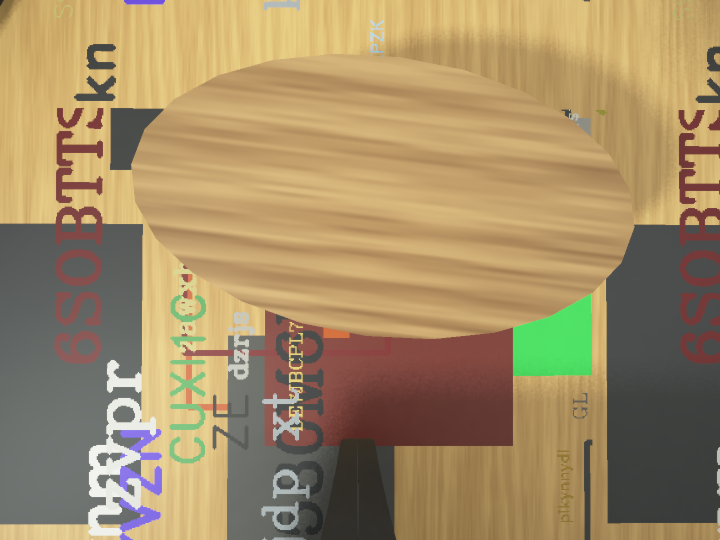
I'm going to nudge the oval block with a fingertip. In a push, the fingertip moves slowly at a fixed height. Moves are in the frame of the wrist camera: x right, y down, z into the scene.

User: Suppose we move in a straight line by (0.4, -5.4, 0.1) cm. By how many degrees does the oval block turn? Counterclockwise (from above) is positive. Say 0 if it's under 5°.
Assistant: 0

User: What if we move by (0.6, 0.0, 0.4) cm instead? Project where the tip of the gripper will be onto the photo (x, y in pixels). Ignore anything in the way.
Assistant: (380, 441)

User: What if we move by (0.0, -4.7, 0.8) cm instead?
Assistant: (357, 261)
